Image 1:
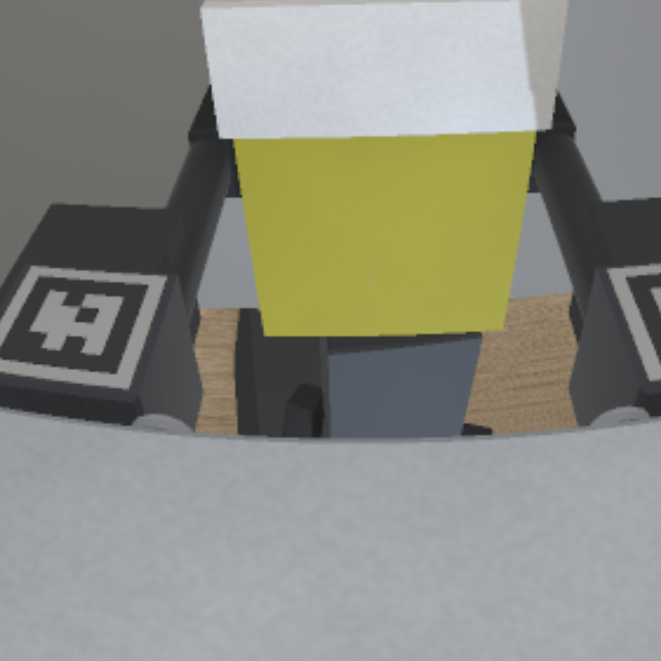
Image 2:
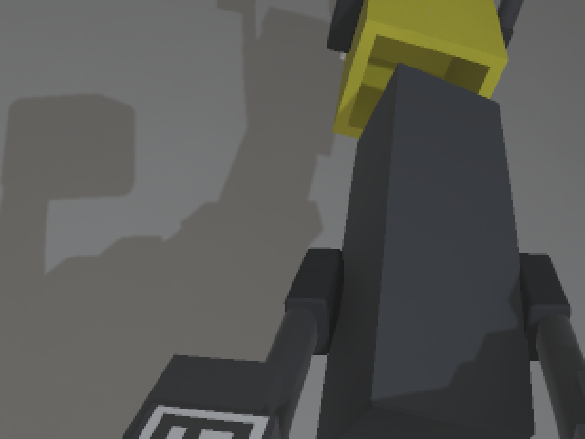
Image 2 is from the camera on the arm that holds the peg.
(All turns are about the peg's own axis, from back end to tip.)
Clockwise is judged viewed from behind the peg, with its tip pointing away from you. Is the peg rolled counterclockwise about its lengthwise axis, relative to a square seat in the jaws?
no
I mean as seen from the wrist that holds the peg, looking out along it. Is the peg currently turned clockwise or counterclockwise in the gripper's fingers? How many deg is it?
clockwise, 25 degrees
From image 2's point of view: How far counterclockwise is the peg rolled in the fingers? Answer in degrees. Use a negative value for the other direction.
-25
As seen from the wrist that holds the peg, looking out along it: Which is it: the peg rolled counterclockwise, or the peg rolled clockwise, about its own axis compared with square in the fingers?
clockwise
